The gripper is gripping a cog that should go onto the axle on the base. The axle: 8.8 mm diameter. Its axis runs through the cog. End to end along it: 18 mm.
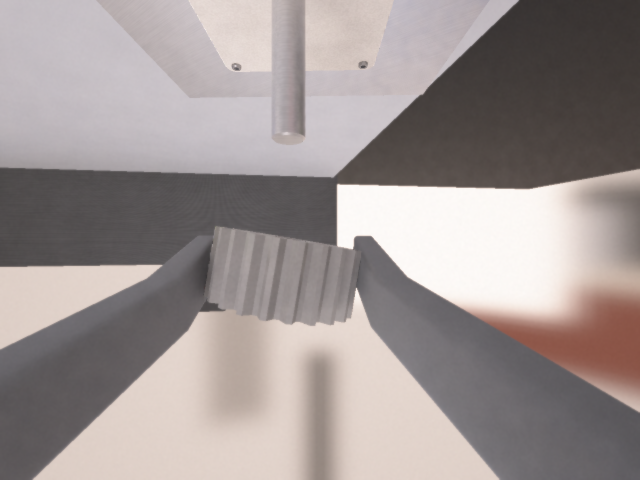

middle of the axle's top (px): (288, 140)
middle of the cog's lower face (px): (290, 238)
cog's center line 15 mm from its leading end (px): (281, 289)
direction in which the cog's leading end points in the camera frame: [0.17, -0.99, 0.02]
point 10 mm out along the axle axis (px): (288, 178)
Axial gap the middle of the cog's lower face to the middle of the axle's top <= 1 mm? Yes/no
no
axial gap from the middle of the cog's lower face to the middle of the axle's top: 26 mm
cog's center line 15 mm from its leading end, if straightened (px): (290, 290)
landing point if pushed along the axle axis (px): (290, 150)
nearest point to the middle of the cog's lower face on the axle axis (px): (288, 238)
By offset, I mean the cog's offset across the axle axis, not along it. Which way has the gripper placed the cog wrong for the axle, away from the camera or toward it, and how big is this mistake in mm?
Away from the camera, 9 mm.
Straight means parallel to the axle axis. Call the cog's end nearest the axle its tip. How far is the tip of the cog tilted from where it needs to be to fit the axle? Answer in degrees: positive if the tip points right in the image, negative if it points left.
+10°
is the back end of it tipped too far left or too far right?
left
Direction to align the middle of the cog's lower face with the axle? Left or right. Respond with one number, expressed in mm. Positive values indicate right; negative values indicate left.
-1
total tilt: 10 degrees
